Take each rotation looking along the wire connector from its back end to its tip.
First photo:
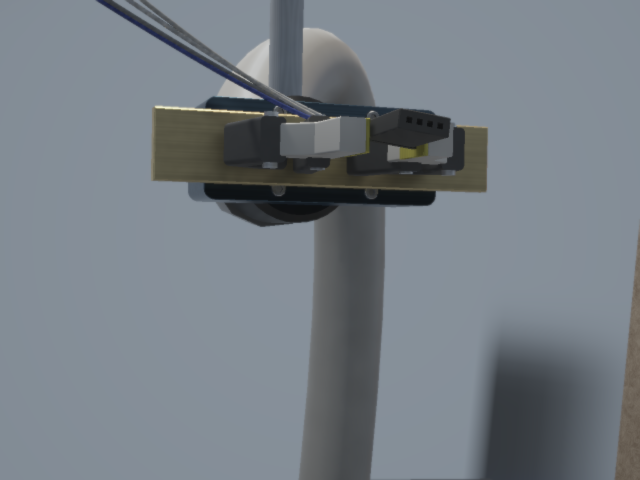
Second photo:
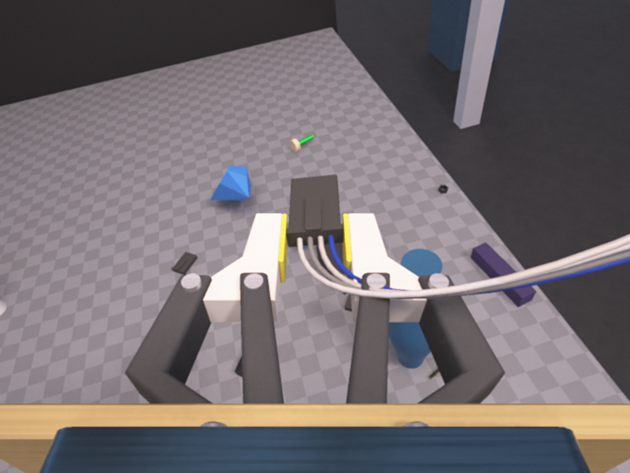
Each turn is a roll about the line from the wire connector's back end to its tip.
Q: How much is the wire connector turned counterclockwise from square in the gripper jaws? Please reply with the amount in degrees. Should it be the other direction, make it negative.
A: 7.0
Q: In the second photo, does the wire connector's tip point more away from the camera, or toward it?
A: away
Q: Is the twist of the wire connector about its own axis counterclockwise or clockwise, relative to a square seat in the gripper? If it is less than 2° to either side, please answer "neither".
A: counterclockwise
